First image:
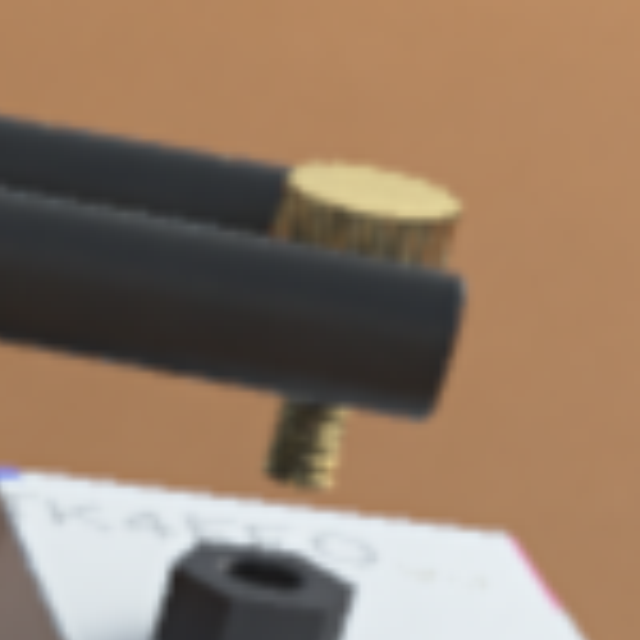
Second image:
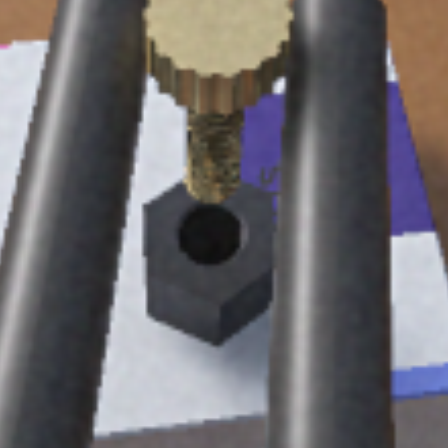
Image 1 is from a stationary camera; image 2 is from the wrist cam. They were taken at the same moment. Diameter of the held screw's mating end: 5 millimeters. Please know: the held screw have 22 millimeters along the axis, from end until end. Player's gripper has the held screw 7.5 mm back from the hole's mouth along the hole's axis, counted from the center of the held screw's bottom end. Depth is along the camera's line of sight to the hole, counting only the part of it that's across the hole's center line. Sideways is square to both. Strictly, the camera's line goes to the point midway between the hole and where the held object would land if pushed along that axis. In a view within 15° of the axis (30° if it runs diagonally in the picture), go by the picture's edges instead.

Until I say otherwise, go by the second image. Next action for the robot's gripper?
It's lined up and straight, so guide it straight in.
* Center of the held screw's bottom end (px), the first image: [294, 477]
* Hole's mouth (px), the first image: [264, 573]
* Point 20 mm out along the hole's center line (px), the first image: [337, 313]
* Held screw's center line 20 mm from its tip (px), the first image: [368, 212]
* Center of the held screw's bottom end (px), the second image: [212, 179]
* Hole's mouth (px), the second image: [211, 232]
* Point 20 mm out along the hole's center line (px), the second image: [216, 90]
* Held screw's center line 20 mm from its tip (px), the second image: [218, 27]
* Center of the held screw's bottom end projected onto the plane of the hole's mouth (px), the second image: [210, 229]
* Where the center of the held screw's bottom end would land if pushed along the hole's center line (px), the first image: [267, 574]

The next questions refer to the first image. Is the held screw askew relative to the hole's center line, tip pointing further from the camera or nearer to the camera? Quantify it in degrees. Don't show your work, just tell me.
0°
